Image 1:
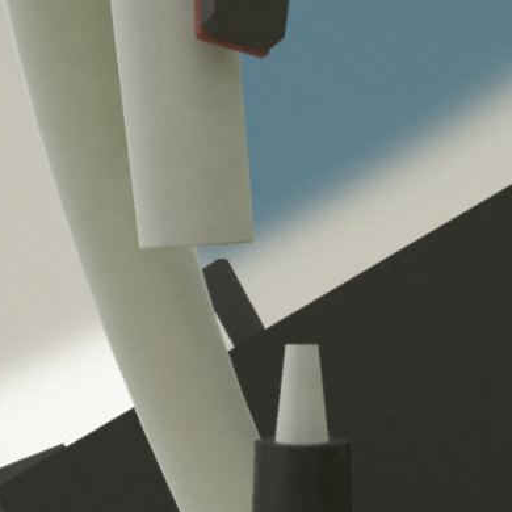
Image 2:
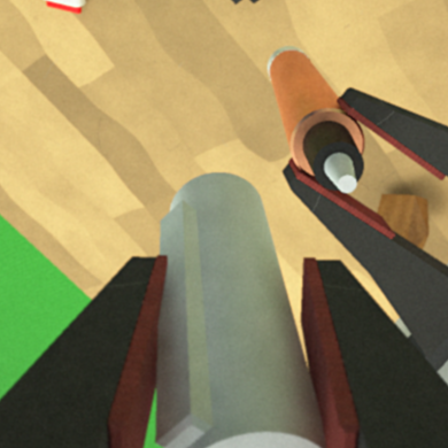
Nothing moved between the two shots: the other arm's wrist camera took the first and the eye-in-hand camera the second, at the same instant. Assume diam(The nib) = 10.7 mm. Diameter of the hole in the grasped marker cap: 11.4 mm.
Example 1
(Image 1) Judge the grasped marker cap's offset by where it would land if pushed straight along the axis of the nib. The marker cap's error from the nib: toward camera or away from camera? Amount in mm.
Away from camera, 19 mm.
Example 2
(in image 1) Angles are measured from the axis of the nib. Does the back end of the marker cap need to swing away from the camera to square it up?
Yes
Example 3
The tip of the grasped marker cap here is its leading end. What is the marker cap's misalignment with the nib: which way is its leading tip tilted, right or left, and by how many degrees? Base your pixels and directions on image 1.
Right, 5 degrees
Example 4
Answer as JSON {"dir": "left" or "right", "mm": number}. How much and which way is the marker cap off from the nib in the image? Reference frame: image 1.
{"dir": "left", "mm": 11}
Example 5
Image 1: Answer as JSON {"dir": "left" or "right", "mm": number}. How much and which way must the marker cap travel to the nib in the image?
{"dir": "right", "mm": 11}
